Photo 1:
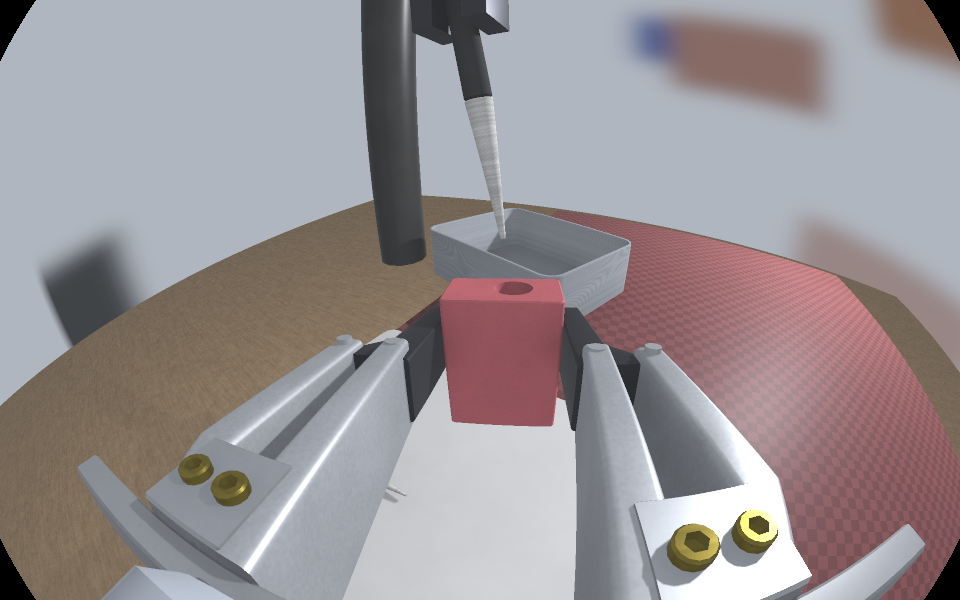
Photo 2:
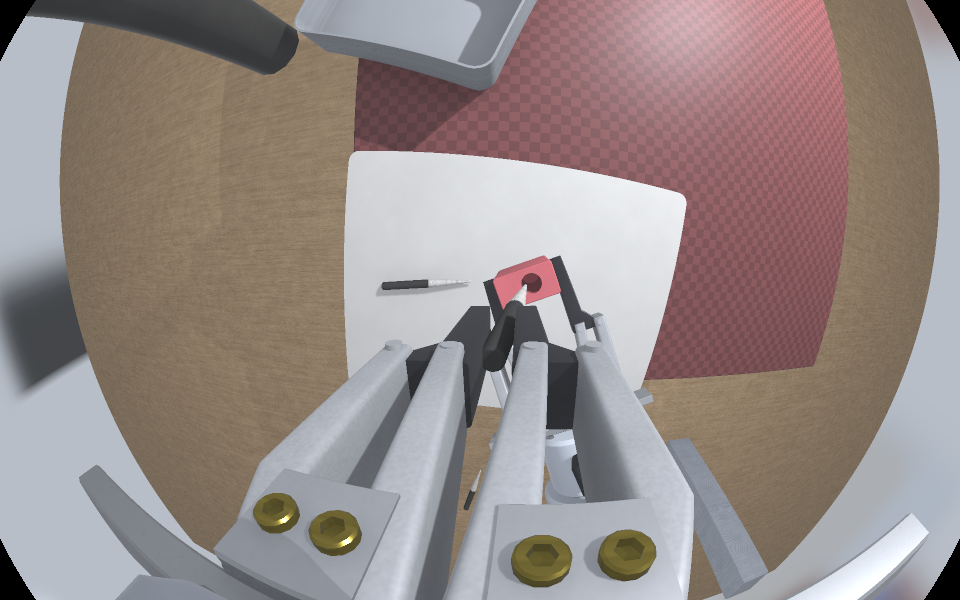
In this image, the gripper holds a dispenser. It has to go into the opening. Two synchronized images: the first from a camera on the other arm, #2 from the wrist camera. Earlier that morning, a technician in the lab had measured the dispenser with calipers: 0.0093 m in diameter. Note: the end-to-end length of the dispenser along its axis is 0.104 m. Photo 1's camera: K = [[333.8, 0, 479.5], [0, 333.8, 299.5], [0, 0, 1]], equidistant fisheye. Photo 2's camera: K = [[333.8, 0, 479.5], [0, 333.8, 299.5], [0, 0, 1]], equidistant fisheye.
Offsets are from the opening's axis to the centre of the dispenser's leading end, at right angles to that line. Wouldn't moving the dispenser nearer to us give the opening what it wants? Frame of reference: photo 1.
Yes
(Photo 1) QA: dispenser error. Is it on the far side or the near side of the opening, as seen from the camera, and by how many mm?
Far side, 2.6 mm
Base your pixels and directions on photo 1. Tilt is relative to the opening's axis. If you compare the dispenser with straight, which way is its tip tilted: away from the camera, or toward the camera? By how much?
Away from the camera, 2 degrees
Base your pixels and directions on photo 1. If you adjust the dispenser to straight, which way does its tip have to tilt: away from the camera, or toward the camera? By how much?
Toward the camera, 2 degrees
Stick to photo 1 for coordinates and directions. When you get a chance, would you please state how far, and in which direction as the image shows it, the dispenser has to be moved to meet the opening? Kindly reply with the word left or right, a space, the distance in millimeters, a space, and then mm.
right 3.4 mm
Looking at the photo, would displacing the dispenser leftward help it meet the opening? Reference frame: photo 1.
No
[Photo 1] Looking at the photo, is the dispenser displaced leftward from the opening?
Yes
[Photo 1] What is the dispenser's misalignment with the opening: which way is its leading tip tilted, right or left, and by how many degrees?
Right, 8 degrees
